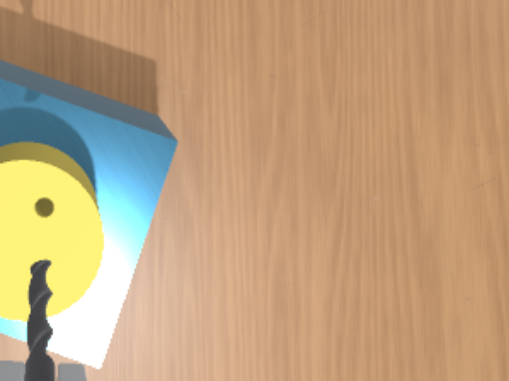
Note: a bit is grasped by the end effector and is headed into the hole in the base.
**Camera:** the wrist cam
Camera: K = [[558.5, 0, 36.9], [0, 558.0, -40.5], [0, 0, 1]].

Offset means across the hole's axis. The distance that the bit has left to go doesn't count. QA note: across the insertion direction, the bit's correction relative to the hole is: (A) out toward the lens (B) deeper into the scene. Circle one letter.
A
